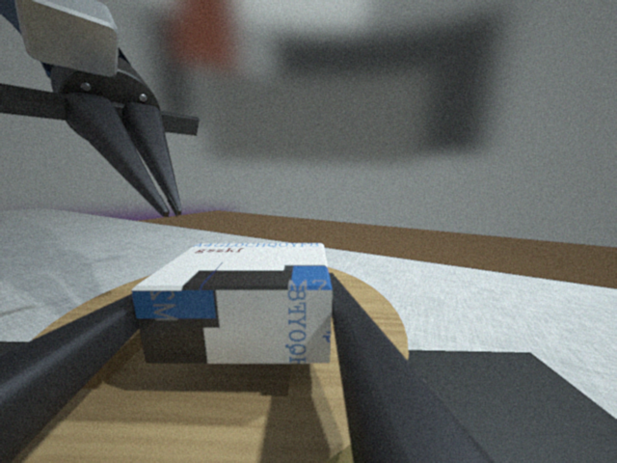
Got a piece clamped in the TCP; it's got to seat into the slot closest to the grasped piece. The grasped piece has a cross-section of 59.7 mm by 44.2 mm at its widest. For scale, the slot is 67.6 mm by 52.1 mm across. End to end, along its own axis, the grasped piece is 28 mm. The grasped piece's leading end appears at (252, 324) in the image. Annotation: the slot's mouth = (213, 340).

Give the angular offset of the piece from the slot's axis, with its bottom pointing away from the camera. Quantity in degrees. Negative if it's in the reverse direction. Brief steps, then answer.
If it were straight, the piece would be seen about 58° from end-on
It's seen about 56° from end-on
Its upper end leans 58 - 56 = 2° toward the camera, so its bottom points away from the camera
Answer: 2
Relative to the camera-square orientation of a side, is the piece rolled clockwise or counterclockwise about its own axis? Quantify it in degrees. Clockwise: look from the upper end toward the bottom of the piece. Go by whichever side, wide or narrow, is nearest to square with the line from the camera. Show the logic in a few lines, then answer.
Across its bottom, its midline runs from (182, 324) to (323, 324)
Square to the camera, that would run from (175, 335) to (320, 314)
So it's rolled about 14° clockwise
Answer: Clockwise, 14 degrees
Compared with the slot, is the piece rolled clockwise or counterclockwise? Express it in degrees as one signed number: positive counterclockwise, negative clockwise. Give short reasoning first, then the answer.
Across its bottom, its midline runs from (182, 324) to (323, 324)
Matched to the slot, that would run from (183, 323) to (323, 325)
So it's rolled about 1° counterclockwise
Answer: 1
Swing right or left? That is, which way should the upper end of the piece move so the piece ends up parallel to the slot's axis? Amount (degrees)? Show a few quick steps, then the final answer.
Bottom at (252, 324)
20 mm back along its center line: (250, 279)
If it were straight, that would be at (251, 278)
The difference has a component of 1.9 px left
At about 2.61 px/mm, that's 1.9 / 2.61 = 0.7 mm
Its upper end leans asin(0.7 / 20) = 2° that way, so its bottom points right
Answer: Right, 2 degrees
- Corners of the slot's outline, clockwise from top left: (74, 388), (169, 306), (298, 310), (287, 396)
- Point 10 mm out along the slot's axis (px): (212, 318)
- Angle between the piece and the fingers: 90 degrees
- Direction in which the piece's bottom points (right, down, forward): [0.00, 0.97, 0.25]
